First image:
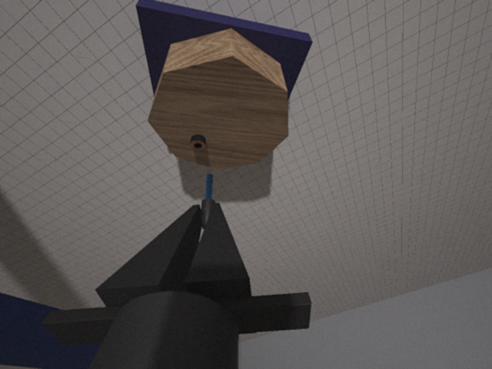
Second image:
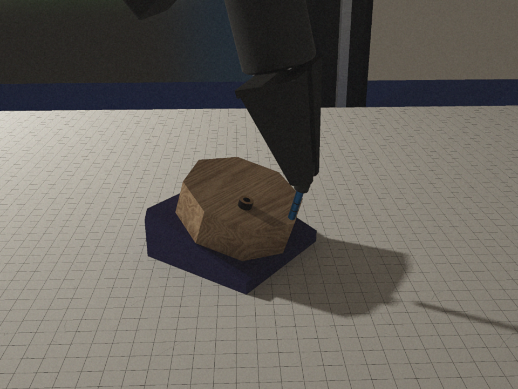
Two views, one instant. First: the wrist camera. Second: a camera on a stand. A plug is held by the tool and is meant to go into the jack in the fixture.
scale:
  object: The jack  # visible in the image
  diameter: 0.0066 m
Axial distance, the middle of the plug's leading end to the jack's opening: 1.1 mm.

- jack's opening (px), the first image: x=197, y=145
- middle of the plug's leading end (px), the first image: x=209, y=174
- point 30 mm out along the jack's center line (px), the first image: x=195, y=176
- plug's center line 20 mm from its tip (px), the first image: x=208, y=192
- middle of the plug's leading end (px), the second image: x=291, y=218
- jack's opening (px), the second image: x=246, y=199
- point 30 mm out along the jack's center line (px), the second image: x=256, y=170
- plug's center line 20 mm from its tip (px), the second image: x=297, y=199
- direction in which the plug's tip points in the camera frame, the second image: [-0.23, 0.82, 0.53]
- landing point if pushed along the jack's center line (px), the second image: x=290, y=219
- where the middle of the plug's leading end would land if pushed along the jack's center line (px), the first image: x=209, y=173

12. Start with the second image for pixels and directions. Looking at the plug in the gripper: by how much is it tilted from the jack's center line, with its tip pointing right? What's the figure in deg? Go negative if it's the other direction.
2

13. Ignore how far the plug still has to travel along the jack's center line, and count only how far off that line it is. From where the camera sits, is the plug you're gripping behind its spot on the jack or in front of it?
In front
